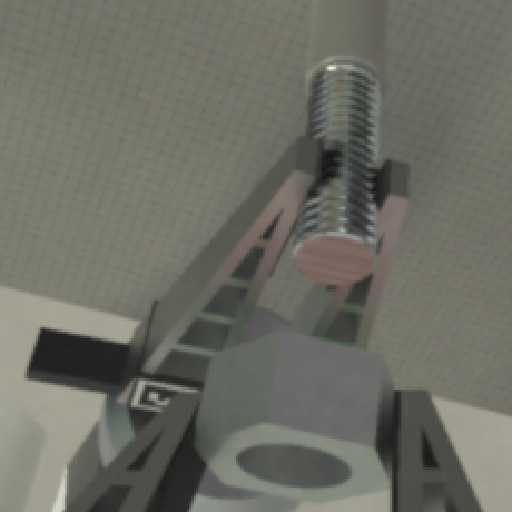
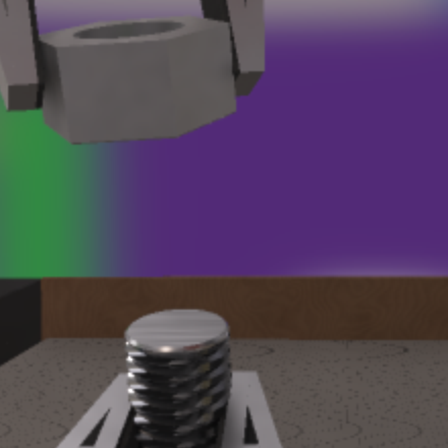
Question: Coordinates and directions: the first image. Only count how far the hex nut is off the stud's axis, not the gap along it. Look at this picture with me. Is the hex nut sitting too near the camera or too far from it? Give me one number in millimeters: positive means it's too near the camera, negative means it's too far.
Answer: +10 mm
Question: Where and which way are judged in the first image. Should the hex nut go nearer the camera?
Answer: No
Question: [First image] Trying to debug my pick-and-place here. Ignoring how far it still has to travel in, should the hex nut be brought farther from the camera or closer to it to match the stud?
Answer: Farther
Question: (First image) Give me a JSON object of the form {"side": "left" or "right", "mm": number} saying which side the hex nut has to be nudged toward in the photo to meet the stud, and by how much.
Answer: {"side": "right", "mm": 3}
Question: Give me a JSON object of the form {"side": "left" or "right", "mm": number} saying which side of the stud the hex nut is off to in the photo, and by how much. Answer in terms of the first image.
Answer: {"side": "left", "mm": 3}
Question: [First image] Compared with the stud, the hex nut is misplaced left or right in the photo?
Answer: Left
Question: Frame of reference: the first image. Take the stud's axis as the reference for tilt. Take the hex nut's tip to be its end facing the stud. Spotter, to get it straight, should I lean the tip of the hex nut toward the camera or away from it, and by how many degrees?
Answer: Away from the camera, 6°
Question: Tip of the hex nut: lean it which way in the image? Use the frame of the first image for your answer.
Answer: Left
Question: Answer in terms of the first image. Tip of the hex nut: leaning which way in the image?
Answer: Right
